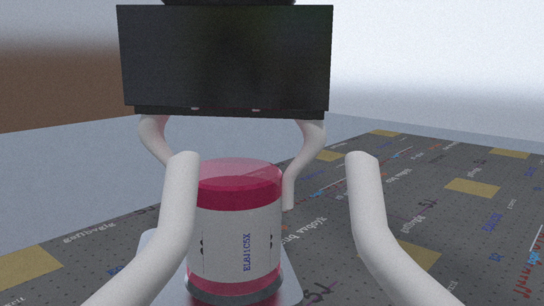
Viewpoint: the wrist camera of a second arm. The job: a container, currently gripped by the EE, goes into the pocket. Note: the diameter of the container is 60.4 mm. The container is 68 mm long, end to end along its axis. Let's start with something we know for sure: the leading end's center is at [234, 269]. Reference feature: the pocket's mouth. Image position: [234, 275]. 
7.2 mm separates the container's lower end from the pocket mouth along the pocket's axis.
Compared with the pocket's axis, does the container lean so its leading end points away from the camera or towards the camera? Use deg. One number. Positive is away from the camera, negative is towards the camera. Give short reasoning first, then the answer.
Leading end at [234, 269]
50 mm back along its center line: [232, 198]
If it were straight, that would be at [232, 198]
The difference has a component of 0.0 px towards the camera
At about 0.61 px/mm, that's 0.0 / 0.61 = 0.0 mm
Its tail end leans asin(0.0 / 50) = 0° that way
Answer: 0

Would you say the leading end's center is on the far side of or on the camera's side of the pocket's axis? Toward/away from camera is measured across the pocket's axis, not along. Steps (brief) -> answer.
Leading end at [234, 269], pocket at [234, 275]
Gap along the axis ≈ 7.2 mm
Pushed straight in, it lands at [234, 279]
Its miss has a component of 4.2 px towards the camera
Scale that way ≈ 0.85 px/mm
Offset = 4.2 / 0.85 = 4.9 mm
Answer: camera's side
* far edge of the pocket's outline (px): [234, 252]
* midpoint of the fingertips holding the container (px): [232, 206]
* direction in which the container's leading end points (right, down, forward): [-0.01, 0.96, 0.26]
